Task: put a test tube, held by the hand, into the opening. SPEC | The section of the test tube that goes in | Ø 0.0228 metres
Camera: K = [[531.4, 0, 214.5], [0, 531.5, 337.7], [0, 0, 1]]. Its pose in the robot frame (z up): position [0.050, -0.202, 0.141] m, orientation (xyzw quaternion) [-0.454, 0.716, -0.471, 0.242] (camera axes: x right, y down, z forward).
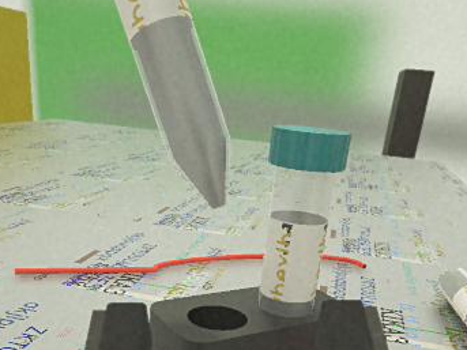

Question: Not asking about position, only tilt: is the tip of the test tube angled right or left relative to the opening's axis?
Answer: right
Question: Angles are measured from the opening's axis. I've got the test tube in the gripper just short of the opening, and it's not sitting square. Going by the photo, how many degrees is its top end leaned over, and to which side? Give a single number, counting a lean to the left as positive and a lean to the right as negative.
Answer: 24°
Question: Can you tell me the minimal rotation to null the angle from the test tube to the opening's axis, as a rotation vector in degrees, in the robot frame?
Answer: [13, -25, 0]
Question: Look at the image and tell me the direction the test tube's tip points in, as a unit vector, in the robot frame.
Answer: [-0.43, -0.22, -0.88]
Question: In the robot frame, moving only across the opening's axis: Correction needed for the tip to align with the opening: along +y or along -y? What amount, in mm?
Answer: 0.2 mm +y
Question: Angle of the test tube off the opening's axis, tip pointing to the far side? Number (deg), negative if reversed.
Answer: -16
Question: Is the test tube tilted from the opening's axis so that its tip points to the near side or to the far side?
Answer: near side
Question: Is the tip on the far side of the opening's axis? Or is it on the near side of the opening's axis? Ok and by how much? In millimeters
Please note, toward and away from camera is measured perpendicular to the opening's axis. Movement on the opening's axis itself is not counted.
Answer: 5.1 mm to the far side
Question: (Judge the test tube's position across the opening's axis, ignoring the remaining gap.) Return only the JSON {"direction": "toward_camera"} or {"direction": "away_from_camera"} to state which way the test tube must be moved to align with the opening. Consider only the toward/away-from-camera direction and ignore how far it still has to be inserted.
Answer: {"direction": "toward_camera"}
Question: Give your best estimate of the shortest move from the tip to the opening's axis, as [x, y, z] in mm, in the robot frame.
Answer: [-5.7, 0.2, 0.0]
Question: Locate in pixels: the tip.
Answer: (219, 208)
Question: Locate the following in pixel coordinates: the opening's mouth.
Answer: (217, 317)
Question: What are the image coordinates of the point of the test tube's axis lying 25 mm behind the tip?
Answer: (196, 139)
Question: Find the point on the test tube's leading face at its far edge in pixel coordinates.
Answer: (220, 209)
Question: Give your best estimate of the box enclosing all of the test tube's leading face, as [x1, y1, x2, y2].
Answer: [212, 206, 226, 211]
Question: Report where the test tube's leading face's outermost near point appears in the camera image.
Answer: (218, 208)
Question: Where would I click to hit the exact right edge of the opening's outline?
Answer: (247, 320)
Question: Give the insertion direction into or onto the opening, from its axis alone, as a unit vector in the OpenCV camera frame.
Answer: [-0.08, 0.89, 0.44]
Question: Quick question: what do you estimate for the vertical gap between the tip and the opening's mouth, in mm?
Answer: 40.2
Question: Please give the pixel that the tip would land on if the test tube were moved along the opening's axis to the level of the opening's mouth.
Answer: (210, 311)
